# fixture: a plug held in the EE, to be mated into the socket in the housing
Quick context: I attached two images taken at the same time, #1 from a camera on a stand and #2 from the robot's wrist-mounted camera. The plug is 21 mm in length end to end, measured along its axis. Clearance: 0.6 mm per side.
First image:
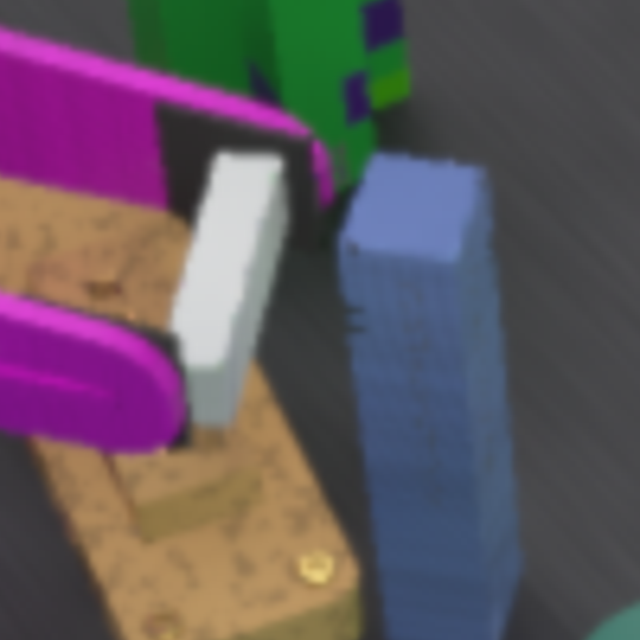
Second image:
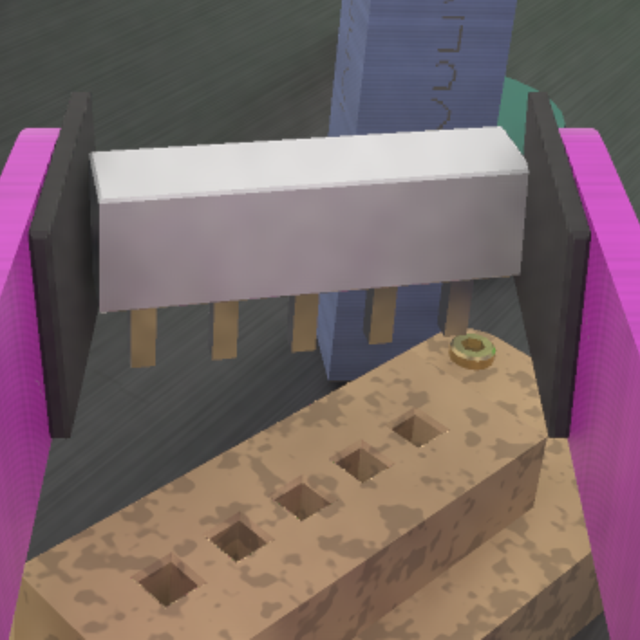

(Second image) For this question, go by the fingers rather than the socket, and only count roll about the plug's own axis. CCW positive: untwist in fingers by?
-13.6°
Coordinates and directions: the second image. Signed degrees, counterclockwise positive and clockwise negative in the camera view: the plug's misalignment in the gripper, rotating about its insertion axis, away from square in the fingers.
13.6°
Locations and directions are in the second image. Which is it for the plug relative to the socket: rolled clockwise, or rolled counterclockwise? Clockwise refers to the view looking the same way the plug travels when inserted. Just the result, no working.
clockwise
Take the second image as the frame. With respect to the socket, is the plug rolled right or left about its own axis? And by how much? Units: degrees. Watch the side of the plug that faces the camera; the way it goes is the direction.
left, 31.0°
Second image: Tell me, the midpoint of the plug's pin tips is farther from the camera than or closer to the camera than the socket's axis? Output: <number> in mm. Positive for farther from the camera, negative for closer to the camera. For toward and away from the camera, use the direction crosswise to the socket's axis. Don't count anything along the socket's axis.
15.9
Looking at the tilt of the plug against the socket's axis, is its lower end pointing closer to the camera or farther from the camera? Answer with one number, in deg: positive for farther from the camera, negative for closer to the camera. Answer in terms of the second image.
1.4
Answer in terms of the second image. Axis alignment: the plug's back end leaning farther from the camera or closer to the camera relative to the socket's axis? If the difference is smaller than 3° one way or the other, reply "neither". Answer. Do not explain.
neither
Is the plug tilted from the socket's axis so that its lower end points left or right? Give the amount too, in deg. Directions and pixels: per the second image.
right, 1.2°
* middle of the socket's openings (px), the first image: [139, 362]
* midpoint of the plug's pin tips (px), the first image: [237, 361]
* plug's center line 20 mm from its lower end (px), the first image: [221, 264]
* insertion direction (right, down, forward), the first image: [0.00, 0.64, 0.77]
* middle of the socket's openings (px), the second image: [302, 497]
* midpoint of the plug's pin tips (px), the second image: [300, 343]
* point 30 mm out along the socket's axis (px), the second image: [332, 217]
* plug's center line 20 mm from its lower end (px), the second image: [313, 172]
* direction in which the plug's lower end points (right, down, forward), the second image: [-0.06, 0.89, 0.45]
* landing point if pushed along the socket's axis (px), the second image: [296, 389]
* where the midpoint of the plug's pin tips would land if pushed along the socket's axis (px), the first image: [241, 387]
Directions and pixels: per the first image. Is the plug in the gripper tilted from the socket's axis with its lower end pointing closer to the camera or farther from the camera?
closer
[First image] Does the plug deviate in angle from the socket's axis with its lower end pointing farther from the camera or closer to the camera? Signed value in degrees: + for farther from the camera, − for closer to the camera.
-1.8
